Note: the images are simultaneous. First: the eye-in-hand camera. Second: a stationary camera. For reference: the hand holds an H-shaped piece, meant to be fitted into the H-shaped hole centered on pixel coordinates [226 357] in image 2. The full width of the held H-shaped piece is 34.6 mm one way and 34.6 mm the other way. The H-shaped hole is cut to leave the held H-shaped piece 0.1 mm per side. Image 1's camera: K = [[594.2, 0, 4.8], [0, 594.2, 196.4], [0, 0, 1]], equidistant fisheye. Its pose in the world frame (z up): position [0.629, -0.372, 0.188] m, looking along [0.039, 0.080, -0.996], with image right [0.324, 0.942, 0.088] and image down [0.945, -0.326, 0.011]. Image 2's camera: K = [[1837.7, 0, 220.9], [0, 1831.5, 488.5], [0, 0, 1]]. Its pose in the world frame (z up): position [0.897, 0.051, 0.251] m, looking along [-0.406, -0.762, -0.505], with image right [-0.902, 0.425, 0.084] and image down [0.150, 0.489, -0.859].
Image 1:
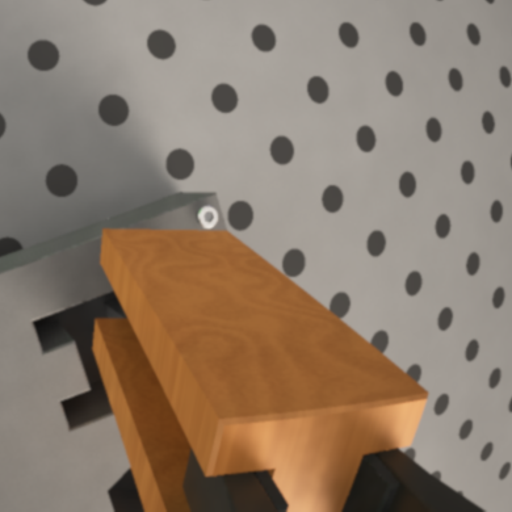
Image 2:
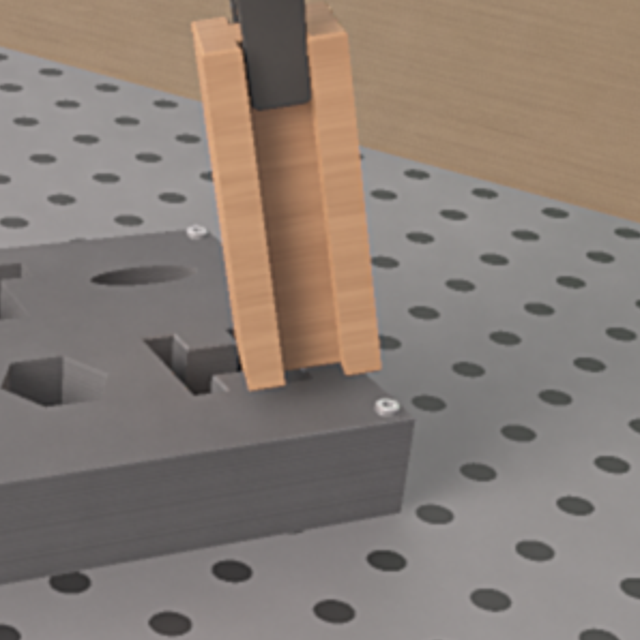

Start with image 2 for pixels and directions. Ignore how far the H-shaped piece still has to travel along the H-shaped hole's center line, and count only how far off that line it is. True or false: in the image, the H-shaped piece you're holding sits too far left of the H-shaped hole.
False
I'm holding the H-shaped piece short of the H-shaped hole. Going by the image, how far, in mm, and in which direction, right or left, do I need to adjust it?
21.5 mm, left
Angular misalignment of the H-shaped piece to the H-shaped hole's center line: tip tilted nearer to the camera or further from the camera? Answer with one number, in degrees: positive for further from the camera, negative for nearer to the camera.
-2
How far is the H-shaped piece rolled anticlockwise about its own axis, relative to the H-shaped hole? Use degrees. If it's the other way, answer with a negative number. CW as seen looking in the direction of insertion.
-20
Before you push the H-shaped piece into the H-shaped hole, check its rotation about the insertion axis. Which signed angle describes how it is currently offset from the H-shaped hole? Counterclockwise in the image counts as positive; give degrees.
-20°
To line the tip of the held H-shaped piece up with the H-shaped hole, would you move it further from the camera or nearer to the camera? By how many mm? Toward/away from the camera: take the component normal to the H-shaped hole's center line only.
further, 8.2 mm
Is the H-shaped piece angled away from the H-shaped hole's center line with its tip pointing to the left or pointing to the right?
right
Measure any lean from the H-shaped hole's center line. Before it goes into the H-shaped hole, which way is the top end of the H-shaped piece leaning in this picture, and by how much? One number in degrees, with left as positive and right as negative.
13°
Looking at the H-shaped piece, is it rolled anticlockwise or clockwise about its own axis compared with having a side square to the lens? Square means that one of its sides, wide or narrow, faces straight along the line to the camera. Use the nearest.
anticlockwise
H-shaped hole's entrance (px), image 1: (109, 355)
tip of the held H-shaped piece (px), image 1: (159, 290)
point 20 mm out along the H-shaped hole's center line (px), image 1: (129, 376)
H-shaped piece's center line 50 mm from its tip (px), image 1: (222, 381)
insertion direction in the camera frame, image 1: [-0.09, -0.01, 1.00]
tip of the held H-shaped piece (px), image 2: (306, 356)
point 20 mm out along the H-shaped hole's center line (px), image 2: (232, 291)
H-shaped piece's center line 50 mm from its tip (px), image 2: (284, 177)
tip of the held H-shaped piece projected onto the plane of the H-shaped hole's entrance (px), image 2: (304, 379)
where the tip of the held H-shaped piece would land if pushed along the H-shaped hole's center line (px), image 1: (151, 286)
